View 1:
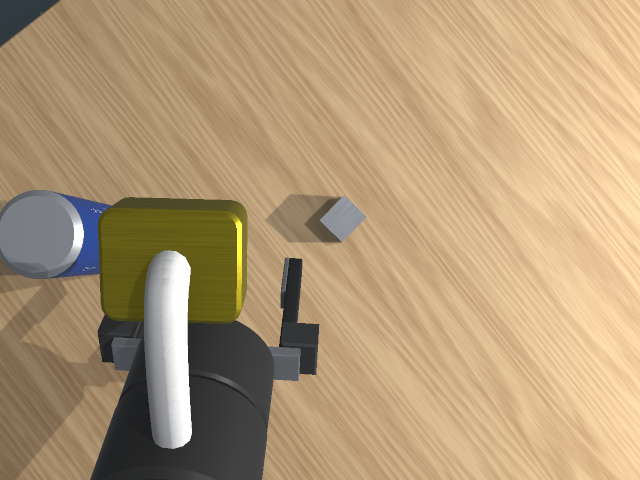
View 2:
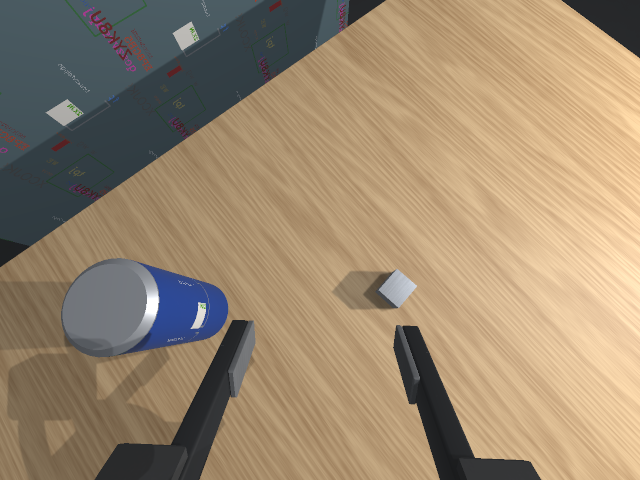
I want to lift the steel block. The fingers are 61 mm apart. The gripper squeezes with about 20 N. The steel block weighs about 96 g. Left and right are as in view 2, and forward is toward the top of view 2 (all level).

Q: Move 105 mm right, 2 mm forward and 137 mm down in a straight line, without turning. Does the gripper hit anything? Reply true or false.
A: false
